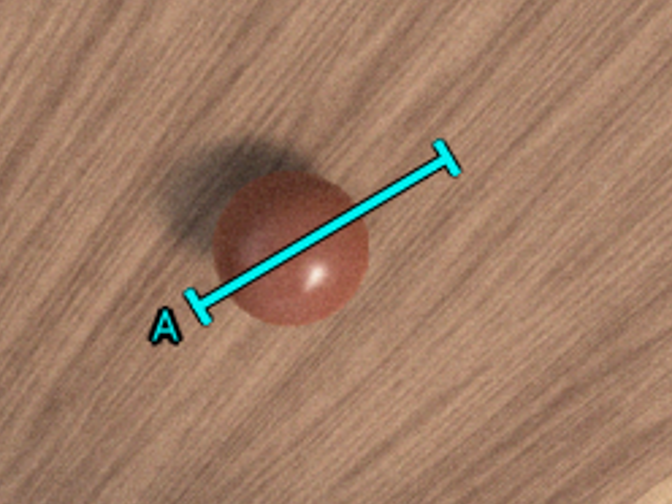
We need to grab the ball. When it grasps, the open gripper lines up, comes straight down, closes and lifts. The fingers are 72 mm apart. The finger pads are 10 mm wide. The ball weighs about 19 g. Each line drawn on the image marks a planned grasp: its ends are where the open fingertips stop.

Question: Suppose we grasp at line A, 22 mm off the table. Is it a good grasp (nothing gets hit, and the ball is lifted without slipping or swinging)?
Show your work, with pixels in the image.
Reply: Open fingertips: (198, 306) and (447, 157)
Way in: clear.
The fingers overlap it by 17 mm from their tips.
Width at the pads: 37 mm
Once gripped, the pads press on it about 10° from head-on.
Weight: about 19 g
Center of mass: (290, 248), 1 mm horizontally from the middle of where it's gripped
The pads can hold that.
Answer: Yes
